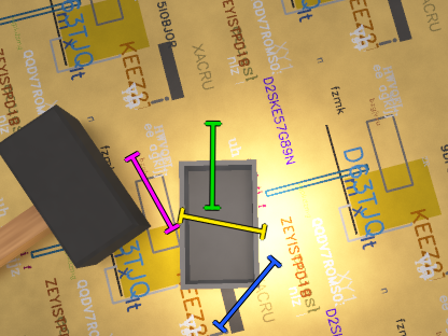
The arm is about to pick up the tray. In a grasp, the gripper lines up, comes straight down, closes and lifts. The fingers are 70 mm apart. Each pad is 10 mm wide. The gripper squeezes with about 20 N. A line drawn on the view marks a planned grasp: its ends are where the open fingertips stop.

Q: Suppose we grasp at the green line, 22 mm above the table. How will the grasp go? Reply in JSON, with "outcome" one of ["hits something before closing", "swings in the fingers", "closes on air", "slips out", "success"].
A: {"outcome": "success"}
